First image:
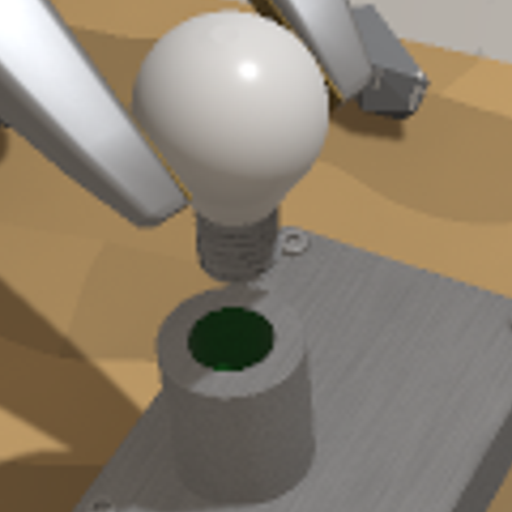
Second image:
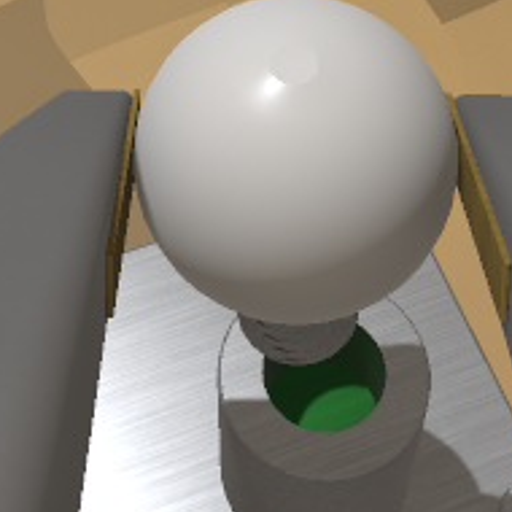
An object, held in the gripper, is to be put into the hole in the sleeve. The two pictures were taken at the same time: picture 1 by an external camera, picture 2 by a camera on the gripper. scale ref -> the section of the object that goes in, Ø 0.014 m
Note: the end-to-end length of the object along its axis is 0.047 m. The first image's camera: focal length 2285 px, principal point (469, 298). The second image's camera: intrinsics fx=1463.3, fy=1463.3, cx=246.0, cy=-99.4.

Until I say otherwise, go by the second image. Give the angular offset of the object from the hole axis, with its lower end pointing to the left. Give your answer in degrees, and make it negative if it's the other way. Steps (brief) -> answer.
Lower end at (297, 308)
30 mm back along its center line: (295, 166)
If it were straight, that would be at (306, 165)
The difference has a component of 11.0 px to the left
At about 10.52 px/mm, that's 11.0 / 10.52 = 1.0 mm
Its back end leans asin(1.0 / 30) = 2° that way, so its lower end points to the right
=> -2
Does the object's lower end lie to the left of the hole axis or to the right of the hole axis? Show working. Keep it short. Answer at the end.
Lower end at (297, 308), hole at (324, 371)
Gap along the axis ≈ 16.9 mm
Pushed straight in, it lands at (294, 372)
Its miss has a component of 29.8 px to the left
Scale that way ≈ 8.41 px/mm
Offset = 29.8 / 8.41 = 3.5 mm
=> Left
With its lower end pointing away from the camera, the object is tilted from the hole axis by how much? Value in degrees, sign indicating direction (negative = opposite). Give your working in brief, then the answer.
If it were straight, the object would be seen about 26° from end-on
It's seen about 26° from end-on
Its back end leans 26 - 26 = 0°
=> 0
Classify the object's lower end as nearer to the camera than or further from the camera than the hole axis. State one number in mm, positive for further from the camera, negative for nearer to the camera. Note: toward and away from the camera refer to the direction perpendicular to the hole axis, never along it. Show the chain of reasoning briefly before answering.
The second image: lower end at (297, 308), hole at (324, 371)
The first image: lower end at (239, 258), hole at (231, 339)
Let g be the gap along the axis, d the offset away from the second image's camera, and s the offset to the right in the second image
s ≈ -3.6 mm
In the second image it looks 6.3 mm out along the axis: 0.4 g + 0.92 d + 0.02 s = 6.3
In the first image it looks 13.0 mm out along the axis: 0.67 g - 0.64 d - 0.37 s = 13.0
Solving: g = 17.0 mm, d = -0.5 mm
=> -0.5
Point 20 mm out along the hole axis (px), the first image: (222, 256)
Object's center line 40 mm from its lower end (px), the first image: (227, 69)
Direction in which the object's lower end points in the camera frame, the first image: [-0.03, 0.70, 0.71]
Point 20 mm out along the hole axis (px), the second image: (331, 294)
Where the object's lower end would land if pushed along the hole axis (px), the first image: (246, 327)
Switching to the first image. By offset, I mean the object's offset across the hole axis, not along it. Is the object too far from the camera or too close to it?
Too far from the camera, by 2.2 mm.
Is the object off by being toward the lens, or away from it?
Away from the lens, 2.2 mm.
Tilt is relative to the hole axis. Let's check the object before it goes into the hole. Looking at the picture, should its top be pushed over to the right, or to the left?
Left
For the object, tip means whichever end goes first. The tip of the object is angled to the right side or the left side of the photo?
It is angled to the left side.
